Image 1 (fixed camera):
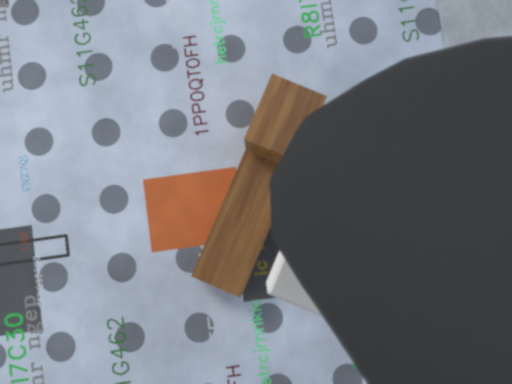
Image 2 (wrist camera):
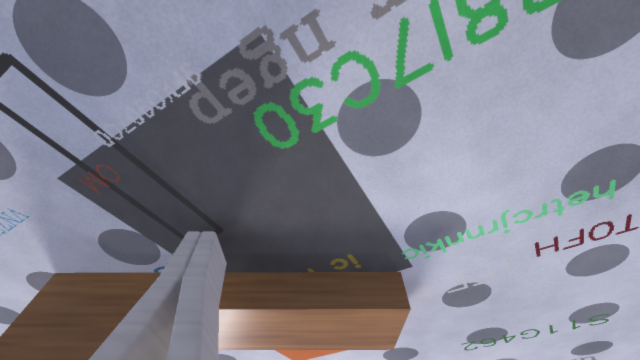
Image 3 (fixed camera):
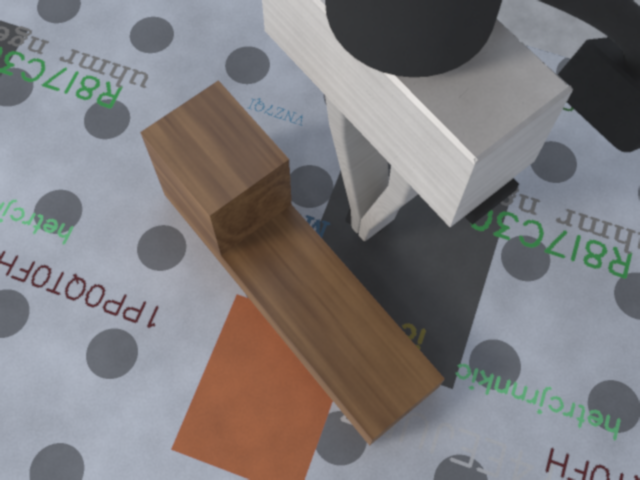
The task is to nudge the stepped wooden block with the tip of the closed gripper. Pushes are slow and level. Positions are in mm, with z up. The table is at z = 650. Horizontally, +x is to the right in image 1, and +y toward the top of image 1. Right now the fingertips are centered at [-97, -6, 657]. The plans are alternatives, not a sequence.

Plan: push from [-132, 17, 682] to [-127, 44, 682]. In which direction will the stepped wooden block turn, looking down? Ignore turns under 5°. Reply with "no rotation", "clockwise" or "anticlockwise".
no rotation

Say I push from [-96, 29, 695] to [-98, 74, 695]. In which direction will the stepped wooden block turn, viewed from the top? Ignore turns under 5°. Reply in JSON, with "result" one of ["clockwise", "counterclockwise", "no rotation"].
{"result": "counterclockwise"}

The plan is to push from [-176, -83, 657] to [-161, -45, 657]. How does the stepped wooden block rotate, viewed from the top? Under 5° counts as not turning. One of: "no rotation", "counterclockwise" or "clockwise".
no rotation

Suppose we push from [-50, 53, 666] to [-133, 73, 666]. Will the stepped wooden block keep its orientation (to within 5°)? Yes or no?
No

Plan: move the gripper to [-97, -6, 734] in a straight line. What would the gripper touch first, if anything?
Nothing

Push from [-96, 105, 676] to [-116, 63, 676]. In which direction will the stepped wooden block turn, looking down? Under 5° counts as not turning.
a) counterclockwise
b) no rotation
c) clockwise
b

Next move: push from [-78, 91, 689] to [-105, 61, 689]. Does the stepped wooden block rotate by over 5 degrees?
No.

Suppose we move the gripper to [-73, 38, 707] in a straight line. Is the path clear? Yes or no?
Yes

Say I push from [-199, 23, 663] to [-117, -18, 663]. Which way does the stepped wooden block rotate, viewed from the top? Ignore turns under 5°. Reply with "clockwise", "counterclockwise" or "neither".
counterclockwise

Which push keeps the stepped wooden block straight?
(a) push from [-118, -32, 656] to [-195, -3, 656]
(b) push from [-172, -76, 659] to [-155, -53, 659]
(b)
